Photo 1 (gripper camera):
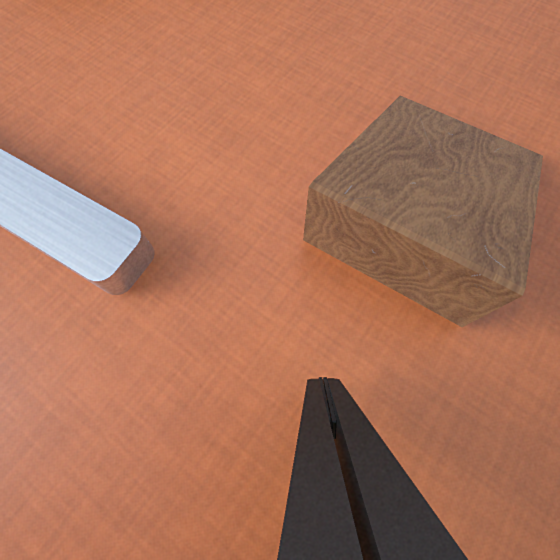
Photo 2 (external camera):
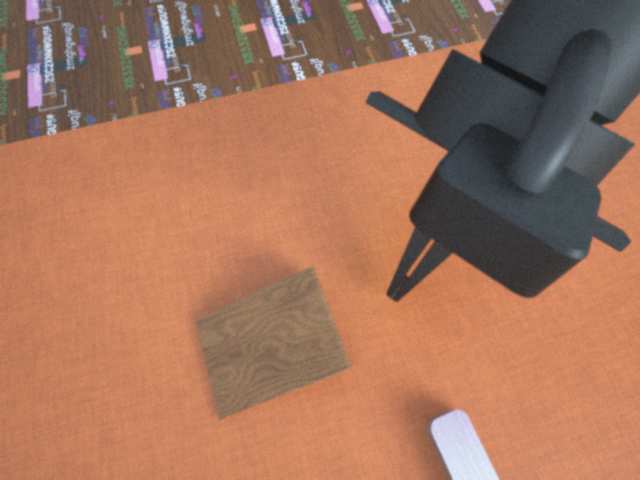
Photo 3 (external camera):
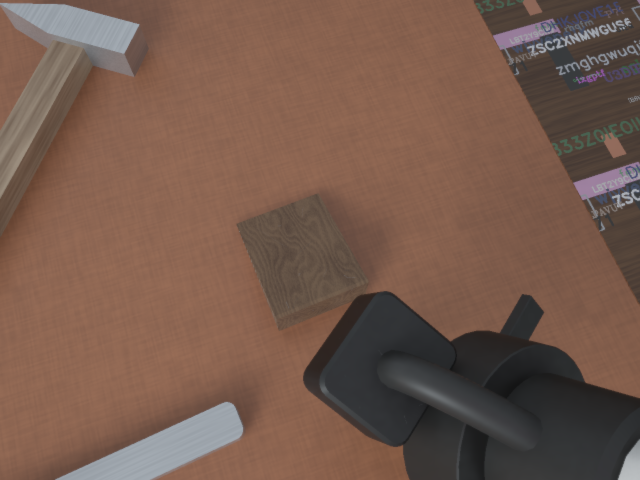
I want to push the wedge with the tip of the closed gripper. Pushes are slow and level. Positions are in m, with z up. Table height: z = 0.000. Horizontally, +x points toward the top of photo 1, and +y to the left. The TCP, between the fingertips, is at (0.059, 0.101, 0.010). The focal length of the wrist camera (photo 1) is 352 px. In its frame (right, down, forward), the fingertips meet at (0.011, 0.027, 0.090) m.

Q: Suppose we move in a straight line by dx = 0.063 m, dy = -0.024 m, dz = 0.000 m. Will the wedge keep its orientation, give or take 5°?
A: No.

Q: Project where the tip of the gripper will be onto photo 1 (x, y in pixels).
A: (389, 181)

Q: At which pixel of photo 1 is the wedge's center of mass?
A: (424, 203)

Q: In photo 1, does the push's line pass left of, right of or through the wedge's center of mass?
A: Left of it
